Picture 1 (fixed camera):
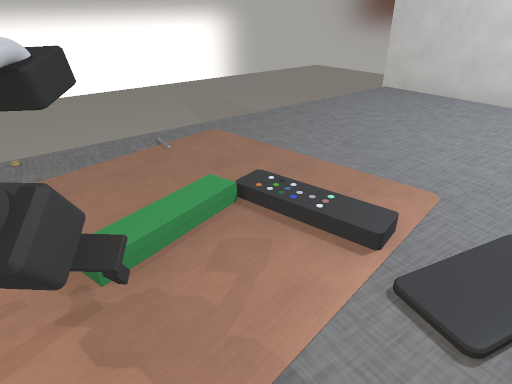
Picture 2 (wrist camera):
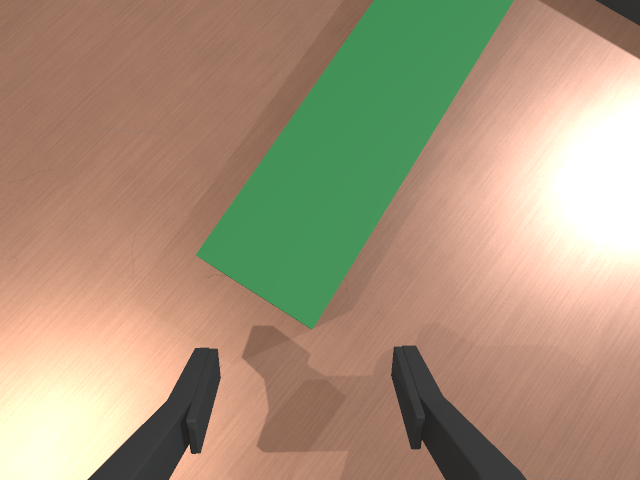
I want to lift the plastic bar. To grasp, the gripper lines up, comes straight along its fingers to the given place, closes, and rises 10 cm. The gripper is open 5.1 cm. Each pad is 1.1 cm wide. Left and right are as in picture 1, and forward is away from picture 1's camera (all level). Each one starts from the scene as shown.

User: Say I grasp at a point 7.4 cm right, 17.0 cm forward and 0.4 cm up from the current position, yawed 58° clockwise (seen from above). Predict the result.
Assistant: A finger hits the plastic bar on the way in.

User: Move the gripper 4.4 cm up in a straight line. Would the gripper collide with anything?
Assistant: No

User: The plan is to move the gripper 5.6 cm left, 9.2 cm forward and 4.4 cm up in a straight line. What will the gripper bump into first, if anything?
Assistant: Nothing

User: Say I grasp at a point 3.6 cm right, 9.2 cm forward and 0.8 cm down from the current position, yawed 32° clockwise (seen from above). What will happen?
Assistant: It's held firmly, and lifts cleanly.

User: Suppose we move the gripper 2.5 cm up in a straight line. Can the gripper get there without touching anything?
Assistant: Yes.

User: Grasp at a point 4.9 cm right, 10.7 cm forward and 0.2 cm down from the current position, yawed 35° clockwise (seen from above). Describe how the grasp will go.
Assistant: It's held firmly, and lifts cleanly.

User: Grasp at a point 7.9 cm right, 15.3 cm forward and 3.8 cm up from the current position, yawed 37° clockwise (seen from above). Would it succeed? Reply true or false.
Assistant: false

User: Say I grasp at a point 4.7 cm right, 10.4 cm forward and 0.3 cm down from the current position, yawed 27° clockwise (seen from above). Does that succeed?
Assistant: Yes

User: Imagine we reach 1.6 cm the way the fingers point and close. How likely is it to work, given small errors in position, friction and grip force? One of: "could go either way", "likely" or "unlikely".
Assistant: unlikely

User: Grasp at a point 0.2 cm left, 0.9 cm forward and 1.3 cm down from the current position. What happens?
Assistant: It slips out as the fingers close.

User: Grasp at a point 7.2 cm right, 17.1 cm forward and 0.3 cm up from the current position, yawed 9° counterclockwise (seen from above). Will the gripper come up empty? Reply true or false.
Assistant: true

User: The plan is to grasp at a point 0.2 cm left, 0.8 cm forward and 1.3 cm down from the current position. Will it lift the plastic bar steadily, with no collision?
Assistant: No

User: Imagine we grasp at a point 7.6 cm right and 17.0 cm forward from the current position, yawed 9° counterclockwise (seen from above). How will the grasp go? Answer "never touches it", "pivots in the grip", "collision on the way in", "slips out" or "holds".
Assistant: collision on the way in

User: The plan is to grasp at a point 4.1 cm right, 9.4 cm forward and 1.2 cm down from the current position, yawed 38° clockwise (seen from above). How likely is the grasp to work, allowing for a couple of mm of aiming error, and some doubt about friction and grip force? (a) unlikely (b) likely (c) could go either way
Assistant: b

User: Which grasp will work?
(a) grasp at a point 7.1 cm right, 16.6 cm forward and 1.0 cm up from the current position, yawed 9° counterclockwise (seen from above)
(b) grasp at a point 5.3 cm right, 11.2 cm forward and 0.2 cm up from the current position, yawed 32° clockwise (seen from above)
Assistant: (b)
